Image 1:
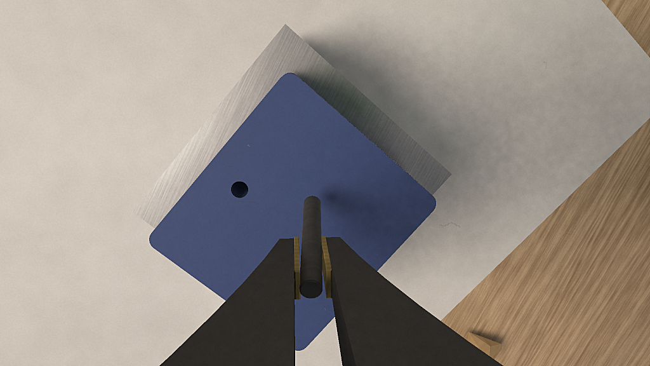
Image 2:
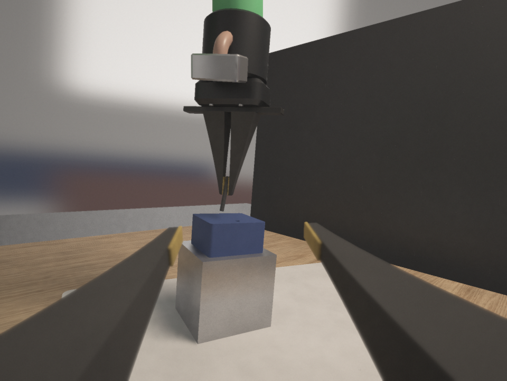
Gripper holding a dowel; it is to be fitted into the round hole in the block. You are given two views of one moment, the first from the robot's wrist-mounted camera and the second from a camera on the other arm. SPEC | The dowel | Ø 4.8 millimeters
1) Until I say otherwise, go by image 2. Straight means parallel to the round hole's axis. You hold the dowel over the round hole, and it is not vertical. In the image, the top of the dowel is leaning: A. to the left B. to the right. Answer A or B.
B
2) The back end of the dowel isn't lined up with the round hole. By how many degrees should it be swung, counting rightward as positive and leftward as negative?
-7°
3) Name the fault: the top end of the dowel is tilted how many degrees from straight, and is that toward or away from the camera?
9 degrees away from the camera
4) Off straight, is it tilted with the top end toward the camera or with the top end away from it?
Top away
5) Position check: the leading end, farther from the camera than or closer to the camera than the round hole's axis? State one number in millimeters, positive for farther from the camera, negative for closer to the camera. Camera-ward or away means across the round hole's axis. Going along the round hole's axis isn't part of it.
10
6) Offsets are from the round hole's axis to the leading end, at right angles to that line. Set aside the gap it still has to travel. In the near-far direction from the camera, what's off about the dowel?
It's too far from the camera.
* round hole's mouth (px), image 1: [239, 189]
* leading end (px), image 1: [312, 202]
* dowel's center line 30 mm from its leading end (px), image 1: [311, 263]
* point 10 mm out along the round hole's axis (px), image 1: [235, 198]
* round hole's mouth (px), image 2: [237, 220]
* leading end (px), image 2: [221, 211]
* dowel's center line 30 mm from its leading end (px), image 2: [226, 185]
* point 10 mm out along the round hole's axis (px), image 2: [238, 211]
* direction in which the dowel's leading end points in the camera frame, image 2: [-0.18, 0.98, -0.08]
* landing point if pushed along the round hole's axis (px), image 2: [221, 218]
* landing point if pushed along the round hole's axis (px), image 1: [311, 195]
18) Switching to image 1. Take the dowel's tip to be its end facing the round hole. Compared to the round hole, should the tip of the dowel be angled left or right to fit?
Left.
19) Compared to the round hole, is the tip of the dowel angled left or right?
Right.
